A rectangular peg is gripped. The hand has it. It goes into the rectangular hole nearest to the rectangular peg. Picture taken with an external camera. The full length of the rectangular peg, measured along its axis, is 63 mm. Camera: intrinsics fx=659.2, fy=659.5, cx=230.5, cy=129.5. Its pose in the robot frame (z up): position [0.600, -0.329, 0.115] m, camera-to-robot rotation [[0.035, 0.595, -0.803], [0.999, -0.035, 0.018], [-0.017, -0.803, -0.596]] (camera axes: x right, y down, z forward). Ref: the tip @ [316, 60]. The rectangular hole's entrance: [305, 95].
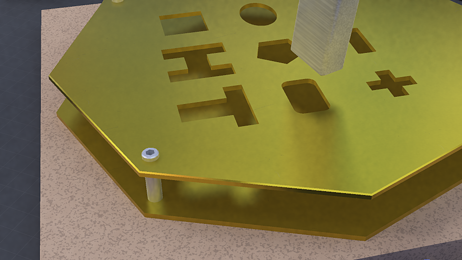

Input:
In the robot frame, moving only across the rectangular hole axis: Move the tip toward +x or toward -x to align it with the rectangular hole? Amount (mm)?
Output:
8 mm +x
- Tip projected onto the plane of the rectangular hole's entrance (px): [314, 83]
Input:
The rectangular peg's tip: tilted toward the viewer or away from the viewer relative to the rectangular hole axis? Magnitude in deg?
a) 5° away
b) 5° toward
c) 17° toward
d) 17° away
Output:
a
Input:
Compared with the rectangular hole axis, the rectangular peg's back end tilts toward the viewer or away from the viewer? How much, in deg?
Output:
5° toward
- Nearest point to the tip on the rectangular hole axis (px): [306, 71]
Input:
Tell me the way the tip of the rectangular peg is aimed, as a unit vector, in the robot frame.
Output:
[-0.10, -0.09, -0.99]
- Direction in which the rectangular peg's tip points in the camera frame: [-0.08, 0.74, 0.67]
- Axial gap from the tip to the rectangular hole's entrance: 10 mm
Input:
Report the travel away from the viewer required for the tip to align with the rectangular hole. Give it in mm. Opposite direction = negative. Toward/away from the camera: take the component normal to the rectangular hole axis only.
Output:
-8
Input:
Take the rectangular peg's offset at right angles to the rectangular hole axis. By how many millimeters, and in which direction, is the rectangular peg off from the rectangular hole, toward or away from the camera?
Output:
8 mm away from the camera
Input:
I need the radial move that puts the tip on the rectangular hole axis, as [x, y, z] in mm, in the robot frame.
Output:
[7.8, -4.3, 0.0]
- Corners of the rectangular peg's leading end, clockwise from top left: [291, 50], [310, 44], [340, 69], [321, 76]
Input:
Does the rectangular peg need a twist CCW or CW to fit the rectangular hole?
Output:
It needs a 21° twist CW.
